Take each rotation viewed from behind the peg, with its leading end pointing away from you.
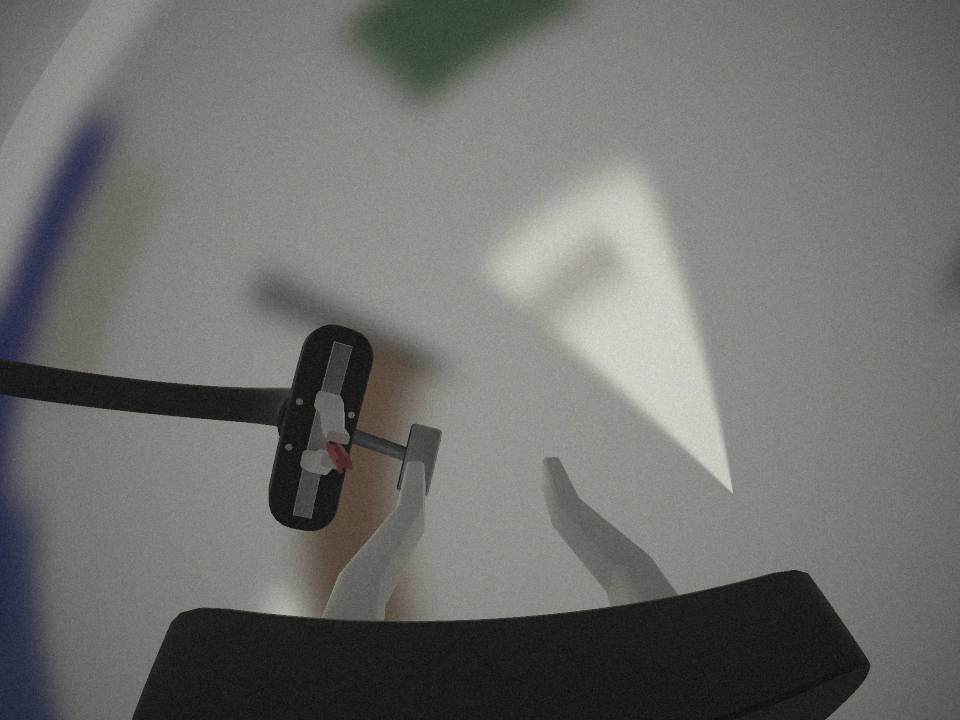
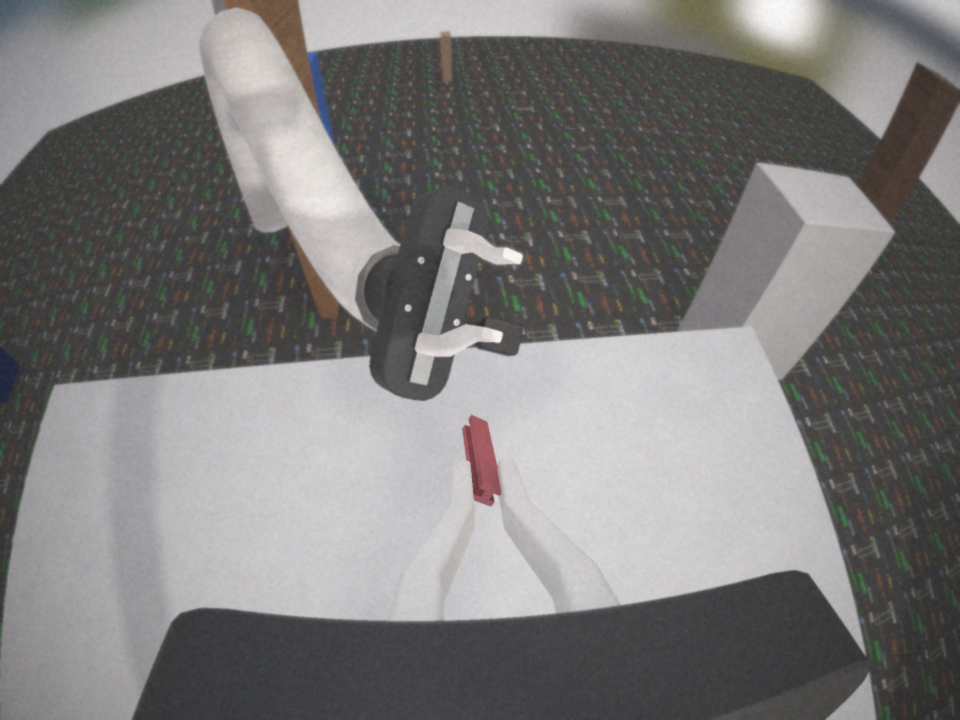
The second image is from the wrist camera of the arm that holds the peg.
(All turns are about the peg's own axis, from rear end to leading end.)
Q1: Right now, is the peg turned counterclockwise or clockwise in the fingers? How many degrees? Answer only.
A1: 29° clockwise
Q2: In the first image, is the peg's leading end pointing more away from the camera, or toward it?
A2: toward
